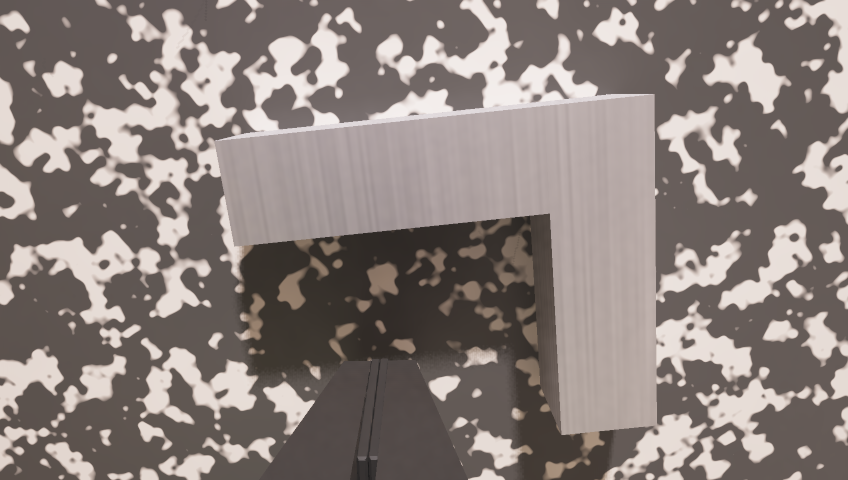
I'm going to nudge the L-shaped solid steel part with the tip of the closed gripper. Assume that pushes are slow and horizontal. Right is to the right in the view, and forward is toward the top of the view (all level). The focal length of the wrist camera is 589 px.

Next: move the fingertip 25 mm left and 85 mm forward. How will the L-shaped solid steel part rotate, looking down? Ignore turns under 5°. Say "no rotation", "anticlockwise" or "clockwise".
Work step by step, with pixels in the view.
The push goes from (380, 377) to (261, 26).
In the view, it goes mostly up.
The center of mass is at (496, 219).
The push's line passes left of the center of mass.
Pushing up, left of the center of mass, turns it clockwise.
Answer: clockwise
